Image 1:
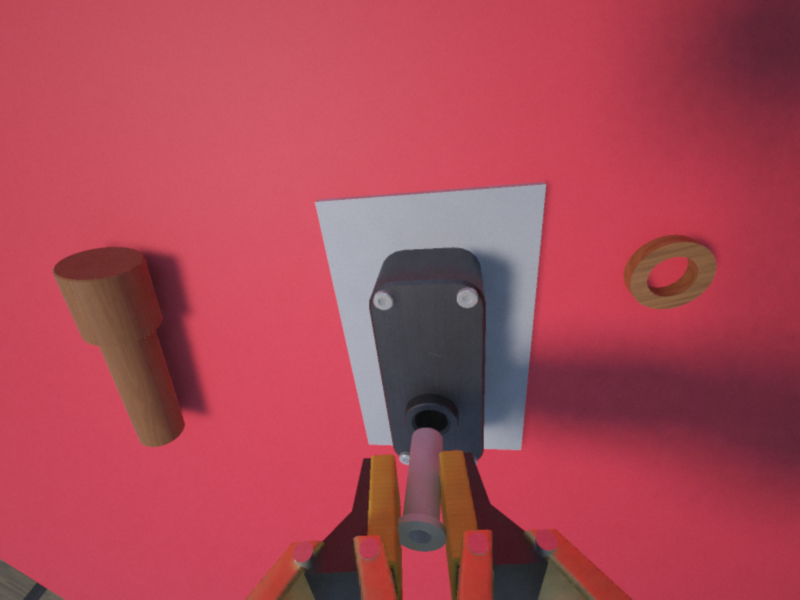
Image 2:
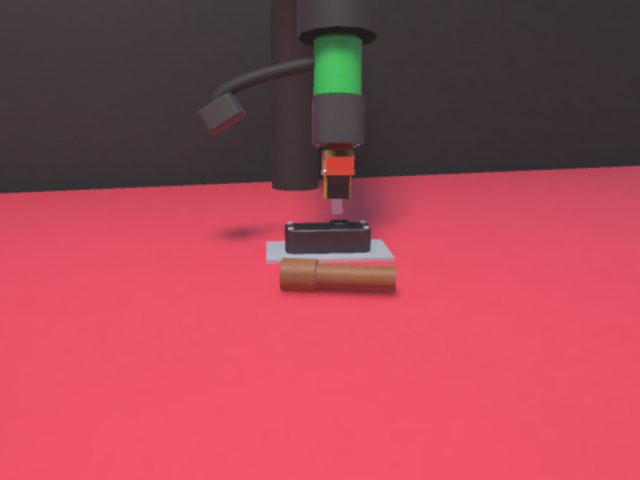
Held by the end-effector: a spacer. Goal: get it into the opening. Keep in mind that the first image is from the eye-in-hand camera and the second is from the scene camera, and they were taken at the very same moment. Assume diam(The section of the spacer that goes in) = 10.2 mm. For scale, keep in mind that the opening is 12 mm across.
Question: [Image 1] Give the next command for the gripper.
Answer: Swing the spacer's tail end 3° to the far side, pivoting on its tip. Move the spacer 0.9 mm right and 2.2 mm to the far side. Then push it straight in.
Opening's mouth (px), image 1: (431, 423)
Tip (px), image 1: (427, 438)
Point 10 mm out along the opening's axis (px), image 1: (429, 447)
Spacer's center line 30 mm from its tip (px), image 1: (420, 527)
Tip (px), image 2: (337, 213)
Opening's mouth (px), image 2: (339, 221)
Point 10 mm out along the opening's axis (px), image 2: (339, 211)
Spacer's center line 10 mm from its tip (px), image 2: (336, 203)
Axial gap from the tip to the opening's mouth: 8.4 mm
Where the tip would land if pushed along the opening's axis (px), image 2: (337, 221)
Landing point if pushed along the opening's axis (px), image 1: (428, 419)
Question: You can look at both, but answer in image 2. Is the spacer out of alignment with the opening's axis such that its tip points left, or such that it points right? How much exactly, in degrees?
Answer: Right, 3°
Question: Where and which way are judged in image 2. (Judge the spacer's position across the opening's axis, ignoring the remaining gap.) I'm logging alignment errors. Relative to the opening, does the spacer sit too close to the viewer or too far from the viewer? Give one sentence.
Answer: It sits too close to the viewer.
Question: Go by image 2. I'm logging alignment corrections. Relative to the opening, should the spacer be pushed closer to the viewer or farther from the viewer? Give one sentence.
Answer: It should be pushed farther from the viewer.
